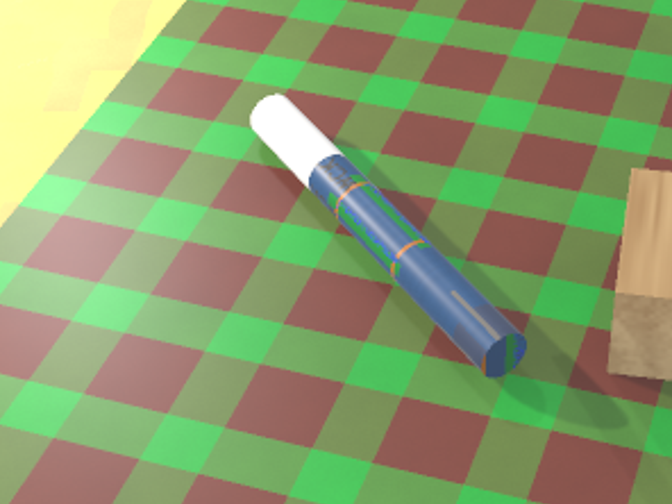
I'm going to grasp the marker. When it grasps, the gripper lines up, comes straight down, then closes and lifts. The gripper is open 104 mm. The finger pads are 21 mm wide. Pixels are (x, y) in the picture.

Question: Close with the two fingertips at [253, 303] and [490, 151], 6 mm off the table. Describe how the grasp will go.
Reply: It's held firmly, and lifts cleanly.
